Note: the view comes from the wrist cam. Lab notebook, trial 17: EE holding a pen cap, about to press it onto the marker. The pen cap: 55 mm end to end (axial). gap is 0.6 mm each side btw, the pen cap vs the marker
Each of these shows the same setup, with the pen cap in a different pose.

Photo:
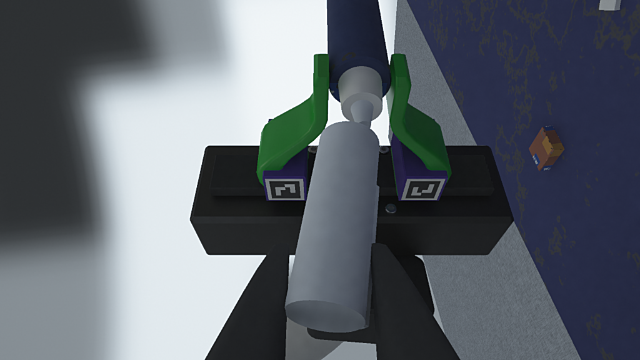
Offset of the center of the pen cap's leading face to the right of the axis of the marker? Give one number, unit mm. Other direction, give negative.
-4.8
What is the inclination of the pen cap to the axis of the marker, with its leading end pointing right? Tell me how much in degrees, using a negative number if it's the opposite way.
8
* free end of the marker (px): (363, 126)
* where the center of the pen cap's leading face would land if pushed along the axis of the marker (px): (348, 127)

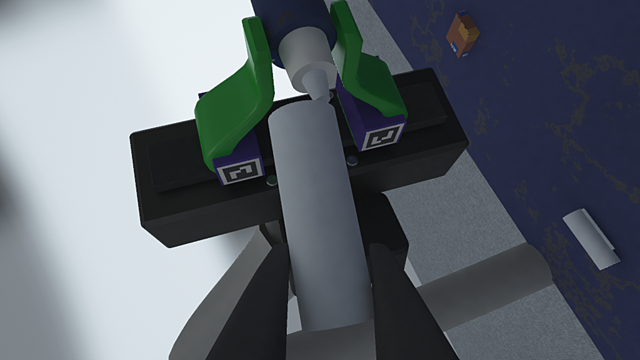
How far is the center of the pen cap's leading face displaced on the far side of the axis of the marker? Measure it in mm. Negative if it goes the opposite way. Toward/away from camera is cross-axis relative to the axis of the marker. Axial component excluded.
-1.9
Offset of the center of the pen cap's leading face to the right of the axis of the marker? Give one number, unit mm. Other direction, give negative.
-6.8
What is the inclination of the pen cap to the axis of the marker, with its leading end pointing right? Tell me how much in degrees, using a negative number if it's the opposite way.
7
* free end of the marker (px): (322, 100)
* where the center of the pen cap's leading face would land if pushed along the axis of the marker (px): (298, 105)

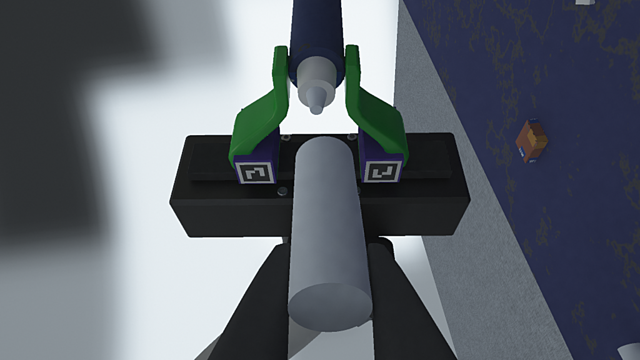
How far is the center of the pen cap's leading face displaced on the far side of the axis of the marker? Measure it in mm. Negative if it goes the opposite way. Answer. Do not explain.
2.1
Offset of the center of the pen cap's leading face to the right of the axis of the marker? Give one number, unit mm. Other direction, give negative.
2.6
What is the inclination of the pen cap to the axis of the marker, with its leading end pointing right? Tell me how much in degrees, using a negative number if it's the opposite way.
-1
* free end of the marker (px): (316, 110)
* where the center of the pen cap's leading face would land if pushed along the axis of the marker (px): (323, 114)

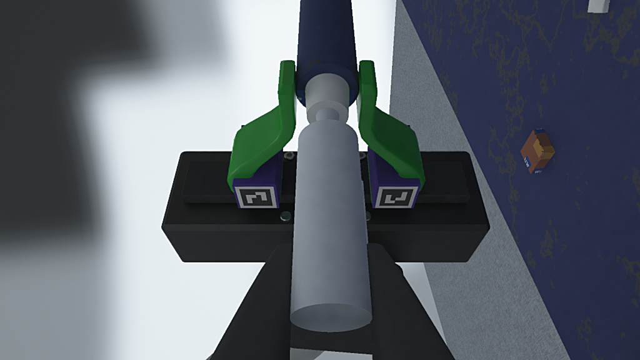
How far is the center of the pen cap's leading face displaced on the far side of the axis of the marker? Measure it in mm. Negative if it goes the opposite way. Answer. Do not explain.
0.0
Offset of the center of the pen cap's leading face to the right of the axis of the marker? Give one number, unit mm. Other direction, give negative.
0.0
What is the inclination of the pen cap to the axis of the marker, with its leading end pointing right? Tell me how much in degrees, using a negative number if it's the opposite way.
0
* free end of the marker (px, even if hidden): (327, 134)
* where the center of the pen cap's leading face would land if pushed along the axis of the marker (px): (327, 134)

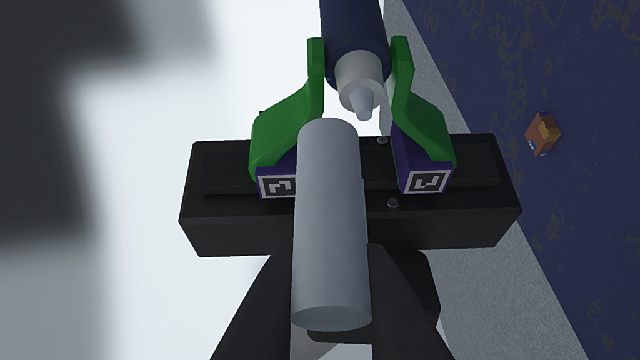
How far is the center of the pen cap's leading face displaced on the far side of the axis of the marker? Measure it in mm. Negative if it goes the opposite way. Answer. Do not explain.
7.1
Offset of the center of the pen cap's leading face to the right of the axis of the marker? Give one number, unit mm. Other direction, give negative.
-11.4
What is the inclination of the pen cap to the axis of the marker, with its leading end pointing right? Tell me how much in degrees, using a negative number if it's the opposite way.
2
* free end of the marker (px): (364, 115)
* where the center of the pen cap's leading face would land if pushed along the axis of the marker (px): (328, 136)

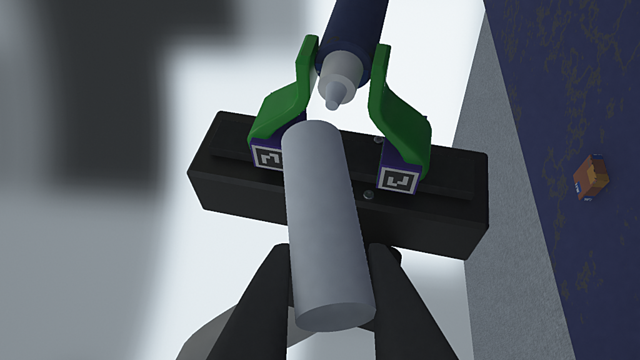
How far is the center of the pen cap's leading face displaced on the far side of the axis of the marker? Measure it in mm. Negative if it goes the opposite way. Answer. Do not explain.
-2.1
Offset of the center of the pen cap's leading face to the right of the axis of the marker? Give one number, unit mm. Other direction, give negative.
-2.9
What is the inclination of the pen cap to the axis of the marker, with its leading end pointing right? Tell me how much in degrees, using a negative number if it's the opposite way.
-19
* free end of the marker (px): (331, 105)
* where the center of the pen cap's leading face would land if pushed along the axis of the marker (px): (324, 98)

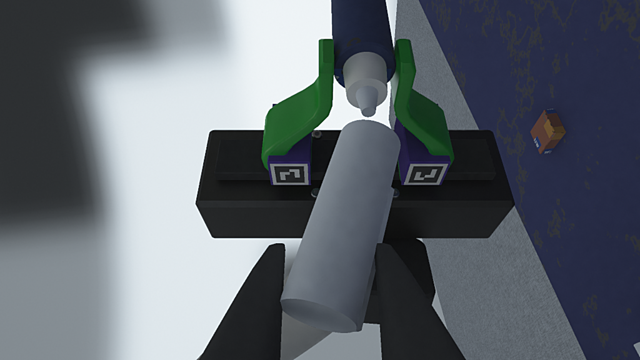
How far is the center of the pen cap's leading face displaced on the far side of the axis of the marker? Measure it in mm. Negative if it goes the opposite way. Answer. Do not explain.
-0.4
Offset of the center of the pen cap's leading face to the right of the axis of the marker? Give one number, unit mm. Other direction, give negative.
-0.4
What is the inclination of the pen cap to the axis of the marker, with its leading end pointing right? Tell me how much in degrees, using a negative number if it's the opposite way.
16
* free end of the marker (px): (368, 112)
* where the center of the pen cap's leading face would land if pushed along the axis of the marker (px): (367, 111)

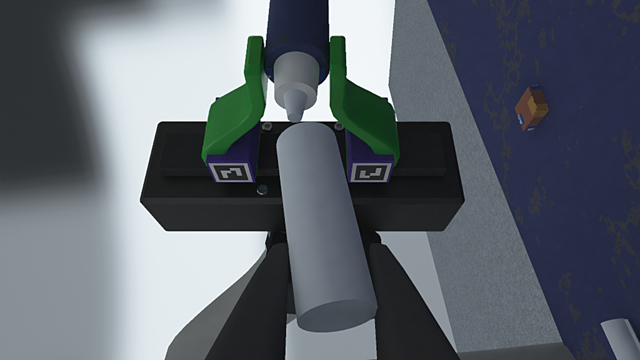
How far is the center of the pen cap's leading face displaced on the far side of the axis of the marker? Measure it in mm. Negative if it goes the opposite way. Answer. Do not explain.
4.4
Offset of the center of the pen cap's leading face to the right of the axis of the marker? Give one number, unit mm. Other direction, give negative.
3.8
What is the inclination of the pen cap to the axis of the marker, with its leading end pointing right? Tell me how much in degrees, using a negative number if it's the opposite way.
-8
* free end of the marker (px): (294, 117)
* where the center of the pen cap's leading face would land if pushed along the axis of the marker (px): (306, 127)
